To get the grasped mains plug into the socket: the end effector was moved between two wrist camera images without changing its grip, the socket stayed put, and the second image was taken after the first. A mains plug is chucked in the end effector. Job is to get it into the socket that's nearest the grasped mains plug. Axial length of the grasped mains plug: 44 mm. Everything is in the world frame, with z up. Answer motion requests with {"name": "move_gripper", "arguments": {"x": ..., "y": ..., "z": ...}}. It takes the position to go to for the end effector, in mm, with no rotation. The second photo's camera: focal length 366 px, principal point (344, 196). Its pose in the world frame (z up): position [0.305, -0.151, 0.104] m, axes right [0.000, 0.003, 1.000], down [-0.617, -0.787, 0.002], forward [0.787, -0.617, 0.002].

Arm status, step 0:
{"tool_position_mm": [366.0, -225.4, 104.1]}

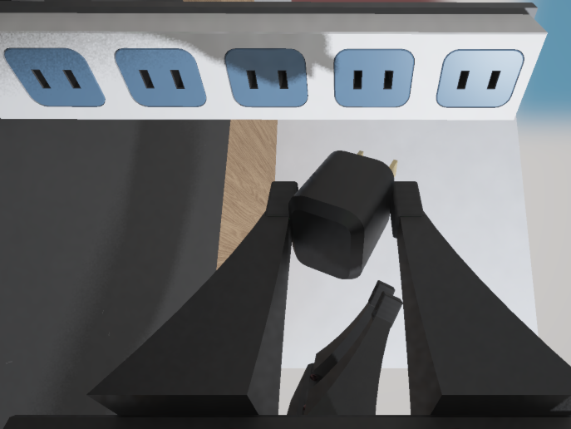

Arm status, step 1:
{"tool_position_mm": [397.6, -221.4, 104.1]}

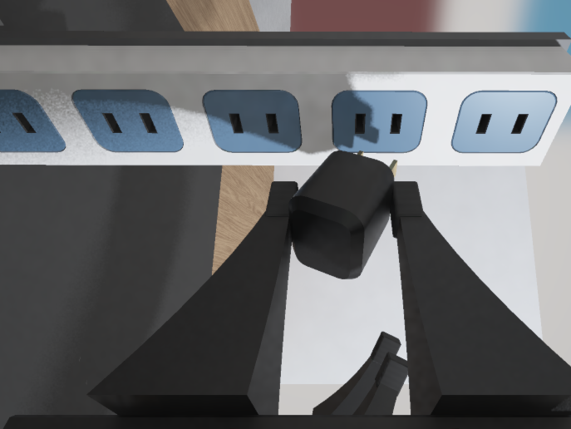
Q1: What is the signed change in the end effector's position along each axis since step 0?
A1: [31.6, 4.0, 0.0]
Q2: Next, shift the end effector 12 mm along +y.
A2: {"name": "move_gripper", "arguments": {"x": 397.6, "y": -209.4, "z": 104.1}}
